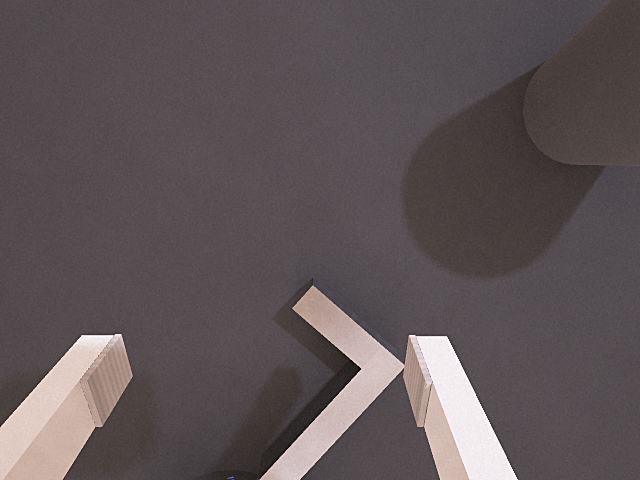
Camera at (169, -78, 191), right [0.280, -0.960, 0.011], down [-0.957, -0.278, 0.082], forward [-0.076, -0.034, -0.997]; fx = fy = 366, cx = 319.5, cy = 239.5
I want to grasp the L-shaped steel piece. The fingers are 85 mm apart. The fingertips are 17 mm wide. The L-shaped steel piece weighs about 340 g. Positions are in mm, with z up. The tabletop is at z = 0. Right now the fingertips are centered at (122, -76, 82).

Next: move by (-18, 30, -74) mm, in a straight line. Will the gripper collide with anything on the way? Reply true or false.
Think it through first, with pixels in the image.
Path of the gripper's tip: (267, 355) to (220, 315)
Height above the table: 82 mm to 8 mm
After 65 mm, a finger hits the L-shaped steel piece at (323, 335).
Answer: true
